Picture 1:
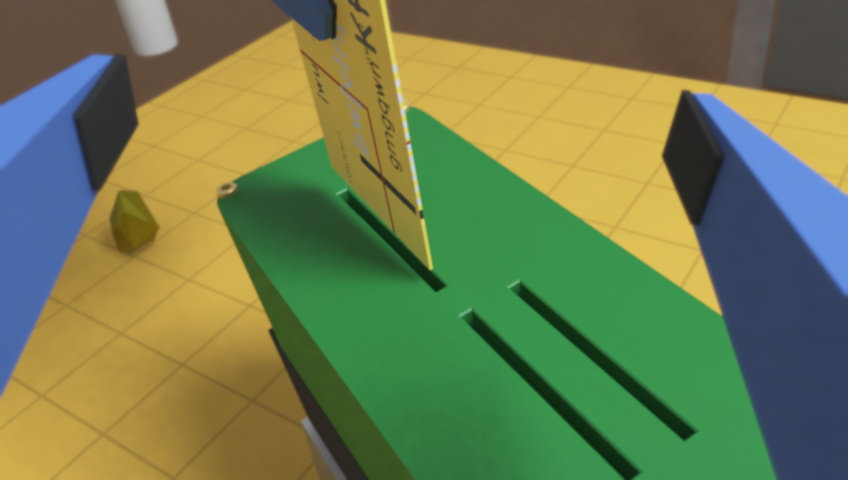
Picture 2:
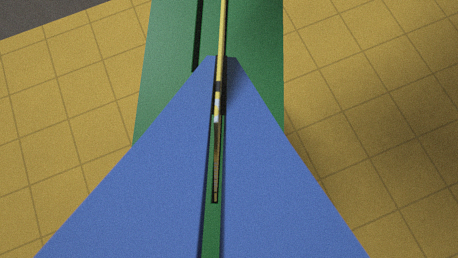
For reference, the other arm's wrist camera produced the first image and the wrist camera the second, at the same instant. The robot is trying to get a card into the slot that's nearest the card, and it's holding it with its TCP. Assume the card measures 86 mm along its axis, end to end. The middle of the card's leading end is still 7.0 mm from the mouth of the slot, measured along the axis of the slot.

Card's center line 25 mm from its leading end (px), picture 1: (360, 139)
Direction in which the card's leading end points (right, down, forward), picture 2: [-0.04, 0.39, 0.92]
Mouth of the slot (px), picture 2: (217, 145)
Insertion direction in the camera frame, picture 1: [0.18, 0.75, 0.63]
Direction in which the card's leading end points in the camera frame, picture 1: [0.13, 0.72, 0.68]
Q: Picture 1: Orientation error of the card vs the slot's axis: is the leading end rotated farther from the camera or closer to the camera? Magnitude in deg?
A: 4 deg farther
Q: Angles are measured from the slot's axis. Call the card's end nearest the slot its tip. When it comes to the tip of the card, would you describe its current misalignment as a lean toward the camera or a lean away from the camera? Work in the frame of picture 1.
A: Away
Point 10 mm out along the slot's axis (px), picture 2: (218, 139)
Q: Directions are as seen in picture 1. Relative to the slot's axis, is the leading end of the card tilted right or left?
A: Left
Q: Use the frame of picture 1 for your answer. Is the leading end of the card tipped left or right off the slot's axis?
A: Left
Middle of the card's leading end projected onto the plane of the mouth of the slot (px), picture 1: (383, 233)
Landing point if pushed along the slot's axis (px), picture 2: (218, 147)
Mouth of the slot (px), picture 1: (386, 235)
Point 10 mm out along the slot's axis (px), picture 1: (378, 206)
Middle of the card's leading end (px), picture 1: (378, 213)
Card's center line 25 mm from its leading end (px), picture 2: (219, 122)
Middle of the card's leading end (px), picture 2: (218, 143)
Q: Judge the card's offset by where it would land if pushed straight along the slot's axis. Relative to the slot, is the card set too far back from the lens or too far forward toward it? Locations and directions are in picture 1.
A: Too far back from the lens, 1.0 mm.
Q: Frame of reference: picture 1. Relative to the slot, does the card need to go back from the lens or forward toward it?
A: Forward toward the lens, 1.0 mm.
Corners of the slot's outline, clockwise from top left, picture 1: (337, 193), (346, 189), (446, 285), (435, 291)
